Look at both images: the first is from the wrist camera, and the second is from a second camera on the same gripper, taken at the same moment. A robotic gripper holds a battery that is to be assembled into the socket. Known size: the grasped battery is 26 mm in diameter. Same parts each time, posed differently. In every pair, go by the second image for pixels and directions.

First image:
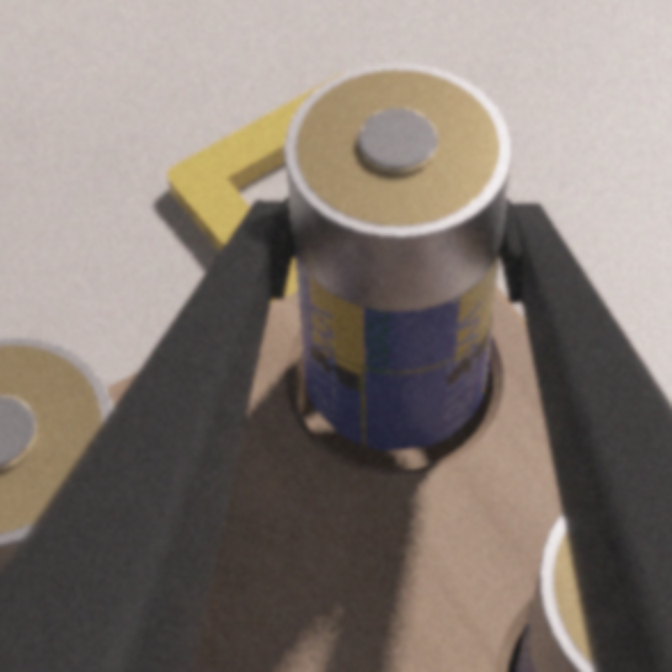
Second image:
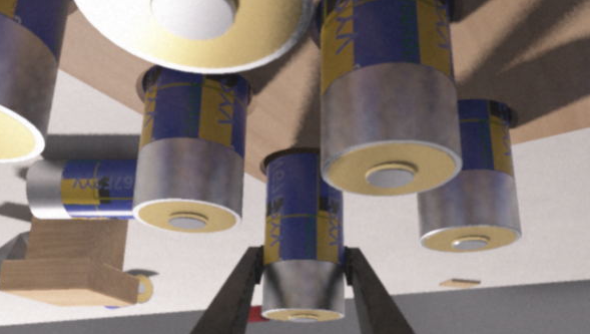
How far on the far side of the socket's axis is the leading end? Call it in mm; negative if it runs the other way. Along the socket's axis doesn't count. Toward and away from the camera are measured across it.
0.6
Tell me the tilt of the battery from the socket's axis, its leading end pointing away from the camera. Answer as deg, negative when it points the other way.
0
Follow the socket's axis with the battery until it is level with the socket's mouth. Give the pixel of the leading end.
[304, 168]
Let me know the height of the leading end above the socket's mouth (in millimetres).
0.2

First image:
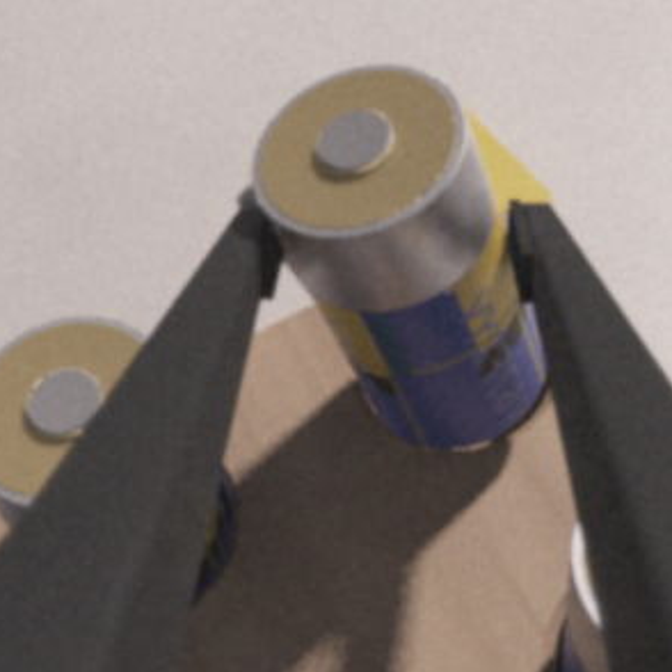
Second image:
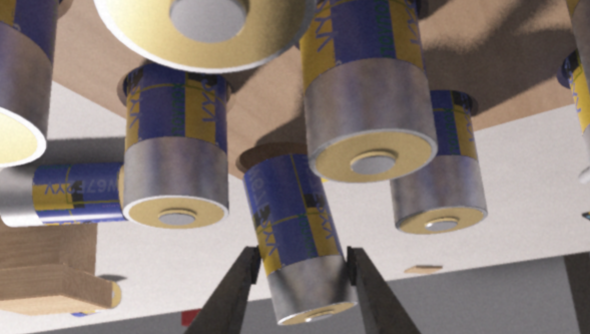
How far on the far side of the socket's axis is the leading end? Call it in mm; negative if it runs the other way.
-5.1
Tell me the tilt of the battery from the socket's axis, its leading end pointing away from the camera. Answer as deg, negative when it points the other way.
0
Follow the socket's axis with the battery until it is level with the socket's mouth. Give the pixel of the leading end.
[278, 156]
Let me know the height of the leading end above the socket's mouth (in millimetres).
5.7

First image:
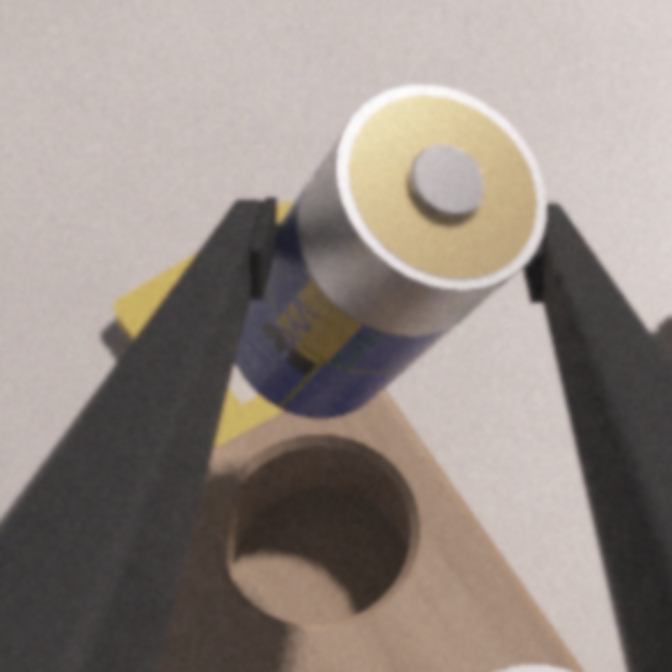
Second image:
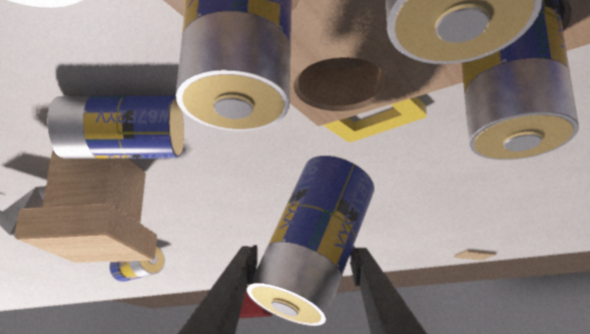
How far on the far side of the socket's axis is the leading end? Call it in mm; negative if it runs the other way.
18.7
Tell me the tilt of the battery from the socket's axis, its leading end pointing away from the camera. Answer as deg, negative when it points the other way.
12
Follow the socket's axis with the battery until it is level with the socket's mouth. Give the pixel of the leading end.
[338, 115]
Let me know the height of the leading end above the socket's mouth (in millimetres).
24.9

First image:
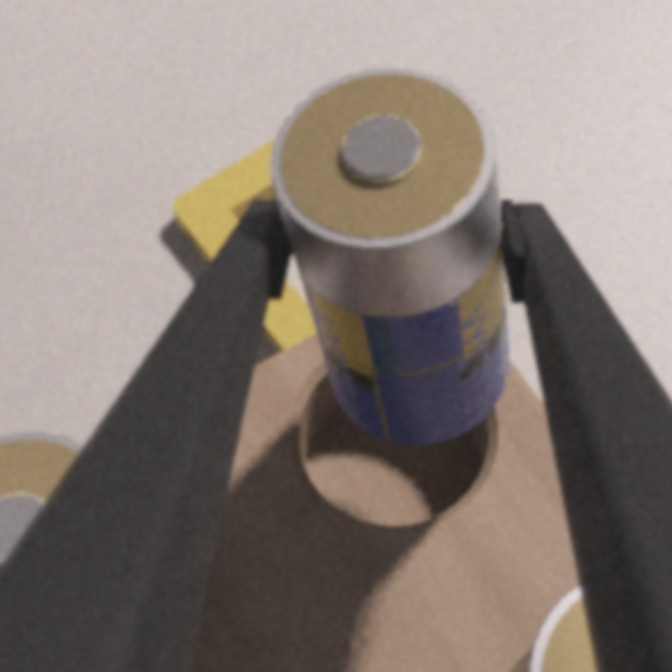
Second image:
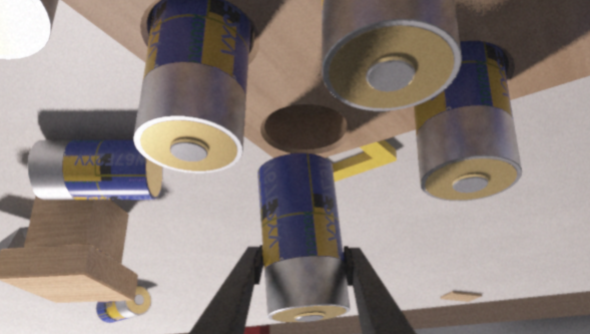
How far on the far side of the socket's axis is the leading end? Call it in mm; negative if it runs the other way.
5.0
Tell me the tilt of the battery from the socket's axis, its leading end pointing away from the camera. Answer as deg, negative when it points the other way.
-2
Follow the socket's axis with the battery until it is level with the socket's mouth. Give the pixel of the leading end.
[295, 139]
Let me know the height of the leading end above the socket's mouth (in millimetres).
12.5

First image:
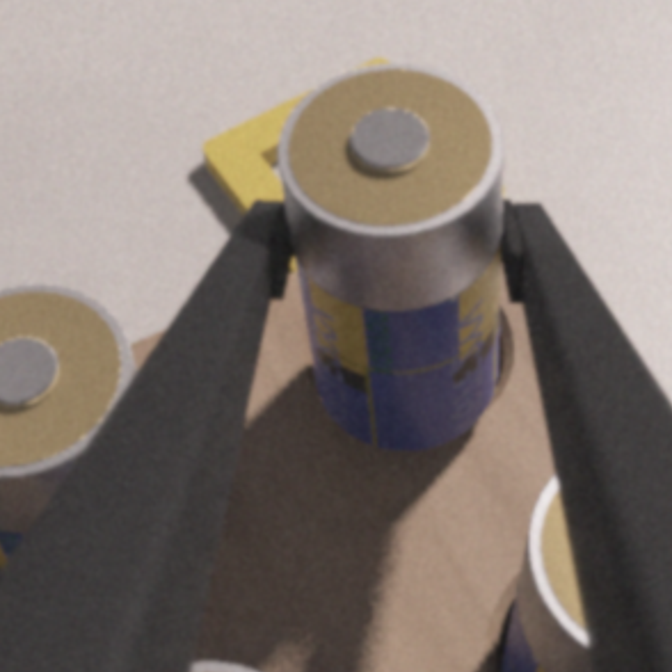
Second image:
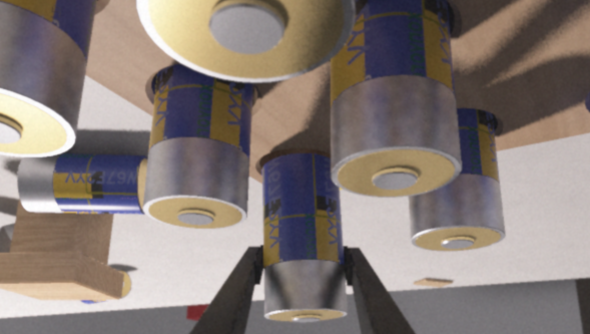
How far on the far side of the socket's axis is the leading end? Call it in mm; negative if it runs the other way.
-6.1
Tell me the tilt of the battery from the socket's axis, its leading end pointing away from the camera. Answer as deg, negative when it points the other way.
0
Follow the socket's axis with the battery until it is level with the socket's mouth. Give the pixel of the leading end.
[300, 160]
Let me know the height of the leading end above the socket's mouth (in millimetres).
3.2
